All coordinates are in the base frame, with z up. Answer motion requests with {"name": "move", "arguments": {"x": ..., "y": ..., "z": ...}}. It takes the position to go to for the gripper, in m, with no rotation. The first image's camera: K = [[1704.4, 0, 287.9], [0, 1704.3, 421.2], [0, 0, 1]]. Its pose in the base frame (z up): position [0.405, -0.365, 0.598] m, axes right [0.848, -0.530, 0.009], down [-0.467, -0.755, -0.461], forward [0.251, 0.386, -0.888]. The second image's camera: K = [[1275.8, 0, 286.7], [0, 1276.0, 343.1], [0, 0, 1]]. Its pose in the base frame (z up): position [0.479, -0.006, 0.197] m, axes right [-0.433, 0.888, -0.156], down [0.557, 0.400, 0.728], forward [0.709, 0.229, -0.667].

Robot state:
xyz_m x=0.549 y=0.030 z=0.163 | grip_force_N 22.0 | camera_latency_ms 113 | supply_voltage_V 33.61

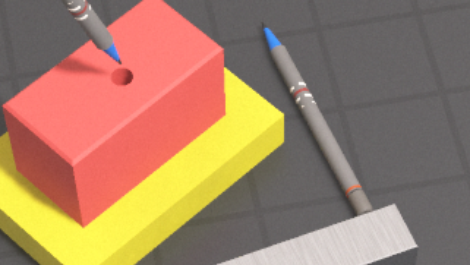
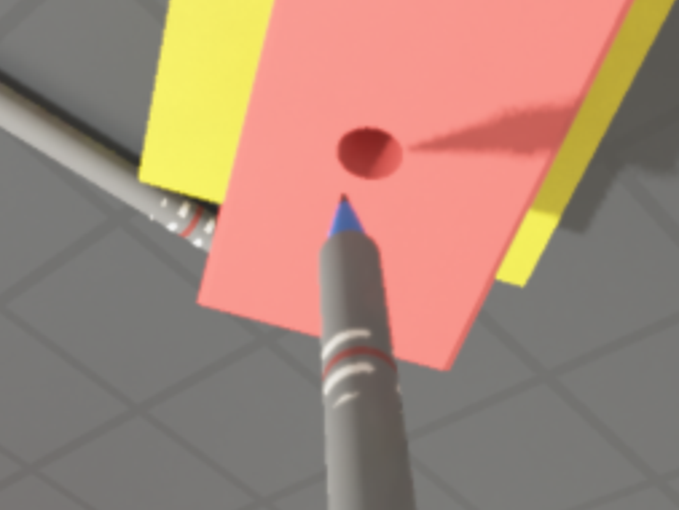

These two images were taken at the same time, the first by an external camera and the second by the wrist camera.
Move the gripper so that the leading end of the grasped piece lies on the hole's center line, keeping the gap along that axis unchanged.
{"name": "move", "arguments": {"x": 0.550, "y": 0.033, "z": 0.163}}
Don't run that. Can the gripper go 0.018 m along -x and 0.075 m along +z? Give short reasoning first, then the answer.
Now at x=0.549 y=0.030 z=0.163
Move by x=-0.018 y=0.000 z=0.075
x: 0.549 - 0.018 = 0.531
y: 0.030 + 0.000 = 0.030
z: 0.163 + 0.075 = 0.238
Answer: {"name": "move", "arguments": {"x": 0.531, "y": 0.030, "z": 0.238}}
